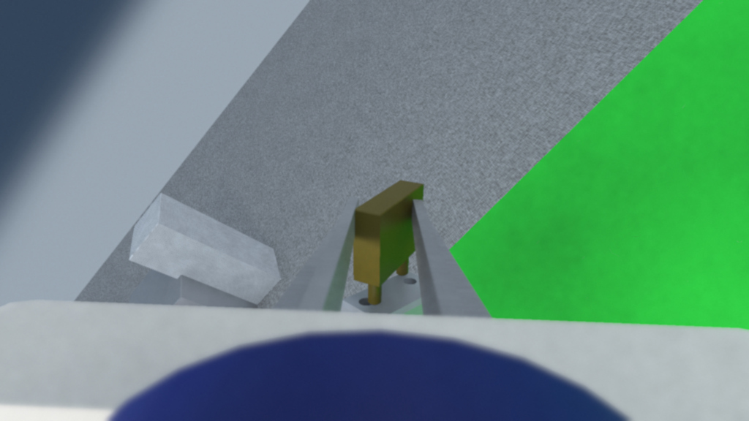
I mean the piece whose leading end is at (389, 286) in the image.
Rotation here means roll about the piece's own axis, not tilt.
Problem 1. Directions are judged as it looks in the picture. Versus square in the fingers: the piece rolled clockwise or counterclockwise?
clockwise

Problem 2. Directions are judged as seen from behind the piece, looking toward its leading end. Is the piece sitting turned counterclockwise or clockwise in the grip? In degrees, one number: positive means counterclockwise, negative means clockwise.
-26

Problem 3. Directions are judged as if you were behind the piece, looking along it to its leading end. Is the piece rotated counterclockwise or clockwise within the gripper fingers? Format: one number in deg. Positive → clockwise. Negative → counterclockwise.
26
